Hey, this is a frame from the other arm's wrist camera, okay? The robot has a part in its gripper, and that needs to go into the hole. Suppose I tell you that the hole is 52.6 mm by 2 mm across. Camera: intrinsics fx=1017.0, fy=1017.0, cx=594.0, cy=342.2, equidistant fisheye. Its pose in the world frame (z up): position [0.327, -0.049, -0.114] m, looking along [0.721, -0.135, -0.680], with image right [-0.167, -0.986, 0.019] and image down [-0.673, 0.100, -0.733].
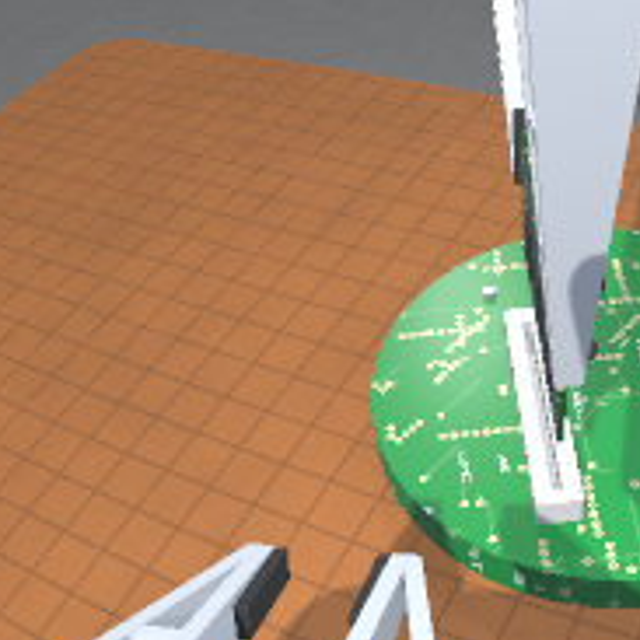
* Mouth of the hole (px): (540, 396)
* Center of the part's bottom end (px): (542, 338)
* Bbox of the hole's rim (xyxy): [522, 320, 561, 486]
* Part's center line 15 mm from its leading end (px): (542, 287)
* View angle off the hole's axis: 44°
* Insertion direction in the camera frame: [-0.02, 0.73, 0.68]
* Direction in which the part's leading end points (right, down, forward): [-0.03, 0.65, 0.76]
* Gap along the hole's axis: 24 mm
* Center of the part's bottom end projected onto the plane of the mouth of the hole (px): (544, 418)
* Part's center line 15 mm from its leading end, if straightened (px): (541, 281)
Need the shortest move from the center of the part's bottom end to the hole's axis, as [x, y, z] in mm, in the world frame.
[6.8, 0.0, 0.0]
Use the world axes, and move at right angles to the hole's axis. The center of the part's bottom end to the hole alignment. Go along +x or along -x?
+x
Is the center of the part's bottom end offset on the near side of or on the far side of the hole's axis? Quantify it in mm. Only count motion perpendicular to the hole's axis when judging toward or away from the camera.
Near side, 7 mm
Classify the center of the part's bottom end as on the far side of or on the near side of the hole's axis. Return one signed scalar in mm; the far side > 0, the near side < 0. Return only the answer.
-7
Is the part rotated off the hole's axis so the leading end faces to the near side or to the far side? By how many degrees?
Far side, 6°
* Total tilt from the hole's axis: 6°
